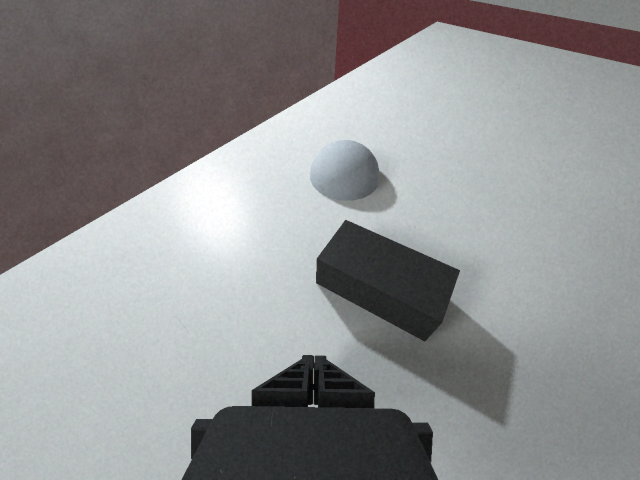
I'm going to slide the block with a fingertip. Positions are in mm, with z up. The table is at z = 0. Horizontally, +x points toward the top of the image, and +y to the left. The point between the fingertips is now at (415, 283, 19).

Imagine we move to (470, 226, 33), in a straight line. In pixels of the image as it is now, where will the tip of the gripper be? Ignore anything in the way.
(402, 276)

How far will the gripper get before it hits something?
About 55 mm

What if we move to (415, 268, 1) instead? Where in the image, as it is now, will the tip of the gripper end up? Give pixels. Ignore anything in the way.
(337, 379)

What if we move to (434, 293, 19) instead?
(297, 337)

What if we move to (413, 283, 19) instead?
(313, 375)

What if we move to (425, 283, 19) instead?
(314, 352)

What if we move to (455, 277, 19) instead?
(324, 305)

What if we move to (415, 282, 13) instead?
(316, 374)
